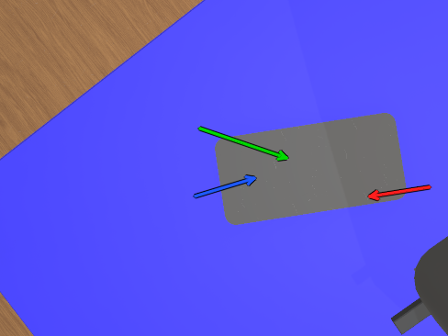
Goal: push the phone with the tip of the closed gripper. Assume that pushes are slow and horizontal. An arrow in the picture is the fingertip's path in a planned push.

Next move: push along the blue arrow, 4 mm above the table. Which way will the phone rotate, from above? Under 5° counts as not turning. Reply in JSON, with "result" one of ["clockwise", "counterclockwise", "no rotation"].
{"result": "no rotation"}
